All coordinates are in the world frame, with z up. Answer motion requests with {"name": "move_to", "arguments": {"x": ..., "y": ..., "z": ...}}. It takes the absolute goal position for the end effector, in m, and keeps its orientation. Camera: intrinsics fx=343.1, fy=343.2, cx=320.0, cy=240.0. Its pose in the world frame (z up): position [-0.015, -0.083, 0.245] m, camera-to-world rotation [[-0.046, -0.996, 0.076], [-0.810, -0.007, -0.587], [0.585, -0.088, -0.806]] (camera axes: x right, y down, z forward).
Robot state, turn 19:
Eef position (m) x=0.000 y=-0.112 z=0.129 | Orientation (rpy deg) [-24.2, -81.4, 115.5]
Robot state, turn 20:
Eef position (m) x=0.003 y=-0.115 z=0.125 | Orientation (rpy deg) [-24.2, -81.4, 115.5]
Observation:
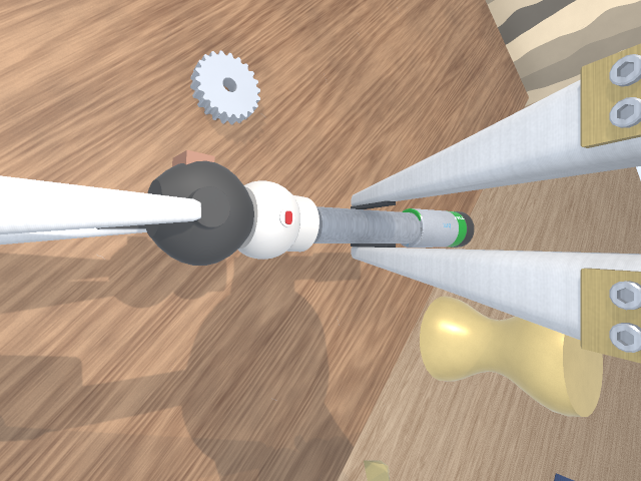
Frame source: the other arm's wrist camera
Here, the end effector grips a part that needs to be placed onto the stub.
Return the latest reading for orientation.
[-24.2, -81.4, 115.5]

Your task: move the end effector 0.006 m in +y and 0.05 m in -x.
{"name": "move_to", "arguments": {"x": -0.047, "y": -0.109, "z": 0.125}}
